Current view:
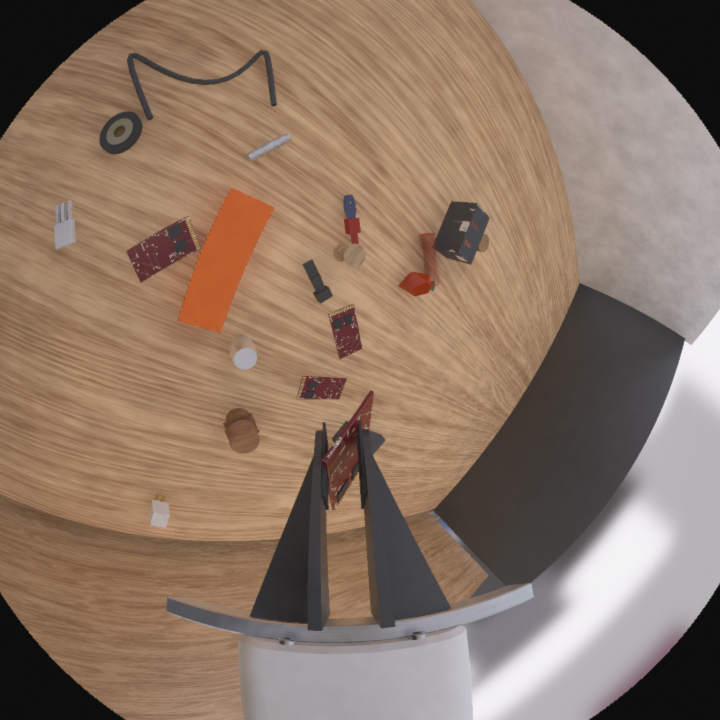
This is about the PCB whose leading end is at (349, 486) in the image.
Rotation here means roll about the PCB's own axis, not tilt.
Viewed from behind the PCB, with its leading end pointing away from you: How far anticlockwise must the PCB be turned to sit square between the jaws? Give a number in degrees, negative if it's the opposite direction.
32
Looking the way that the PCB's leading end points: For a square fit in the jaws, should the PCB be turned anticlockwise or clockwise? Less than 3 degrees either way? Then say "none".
Anticlockwise
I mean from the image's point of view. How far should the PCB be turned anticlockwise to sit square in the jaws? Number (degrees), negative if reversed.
32
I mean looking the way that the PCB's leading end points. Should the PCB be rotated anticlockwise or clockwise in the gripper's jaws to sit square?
Anticlockwise
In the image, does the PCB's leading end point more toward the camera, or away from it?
Away
